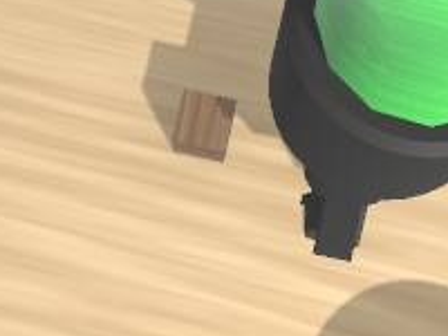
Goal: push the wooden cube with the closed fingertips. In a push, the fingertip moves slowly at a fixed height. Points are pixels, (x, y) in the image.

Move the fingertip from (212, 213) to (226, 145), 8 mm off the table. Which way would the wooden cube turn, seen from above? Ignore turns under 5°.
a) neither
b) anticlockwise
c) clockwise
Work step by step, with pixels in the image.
In the image, it goes mostly up.
The center of mass is at (204, 126).
The push's line passes right of the center of mass.
Pushing up, right of the center of mass, turns it counterclockwise.
Answer: b
